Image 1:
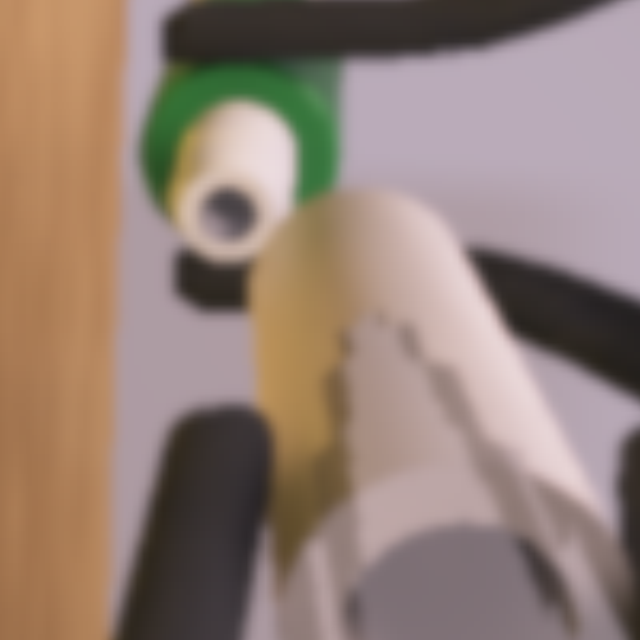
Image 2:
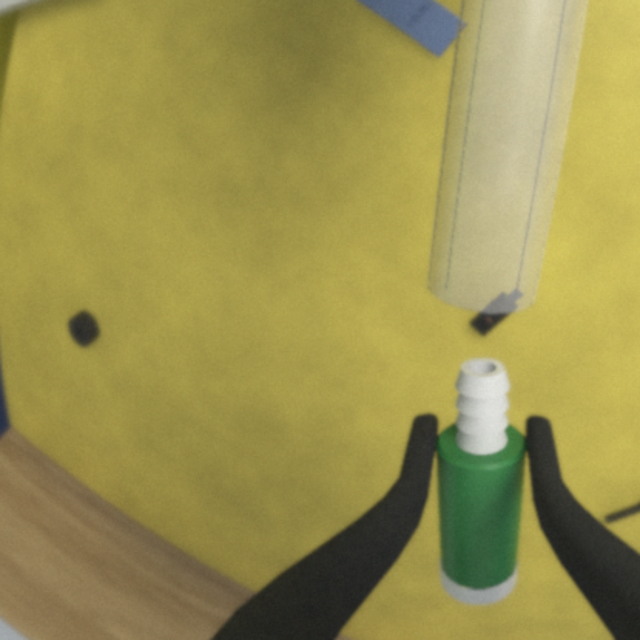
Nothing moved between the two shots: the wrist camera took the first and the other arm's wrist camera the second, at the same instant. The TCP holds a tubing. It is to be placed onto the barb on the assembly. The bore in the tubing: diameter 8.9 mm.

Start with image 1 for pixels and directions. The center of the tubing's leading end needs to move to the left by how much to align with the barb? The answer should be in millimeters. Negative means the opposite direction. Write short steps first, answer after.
Leading end at [358, 294], barb at [227, 215]
Gap along the axis ≈ 14.8 mm
Pushed straight on, it lands at [359, 216]
Its miss has a component of 131.1 px to the right
Scale that way ≈ 14.67 px/mm
Offset = 131.1 / 14.67 = 8.9 mm
So: 8.9

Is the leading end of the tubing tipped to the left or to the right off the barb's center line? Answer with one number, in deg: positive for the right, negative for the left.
-3

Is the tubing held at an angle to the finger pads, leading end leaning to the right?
No

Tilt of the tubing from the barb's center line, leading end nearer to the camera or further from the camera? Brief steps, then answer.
If it were straight, the tubing would be seen about 21° from end-on
It's seen about 14° from end-on
Its rear end leans 21 - 14 = 7° nearer to the camera, so its leading end points further from the camera
So: Further

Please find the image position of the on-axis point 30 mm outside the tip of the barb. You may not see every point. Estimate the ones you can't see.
[194, 391]

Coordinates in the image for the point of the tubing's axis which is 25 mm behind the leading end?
[392, 409]

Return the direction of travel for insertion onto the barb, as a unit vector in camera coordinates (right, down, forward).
[-0.02, -0.33, 0.94]

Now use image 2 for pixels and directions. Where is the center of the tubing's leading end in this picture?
[480, 291]

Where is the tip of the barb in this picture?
[482, 367]

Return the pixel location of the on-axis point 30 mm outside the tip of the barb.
[485, 164]

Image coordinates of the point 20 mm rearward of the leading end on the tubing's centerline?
[505, 131]

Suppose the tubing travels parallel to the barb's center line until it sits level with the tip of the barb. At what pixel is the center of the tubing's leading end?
[479, 395]

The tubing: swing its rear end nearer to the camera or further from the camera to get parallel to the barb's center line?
Further
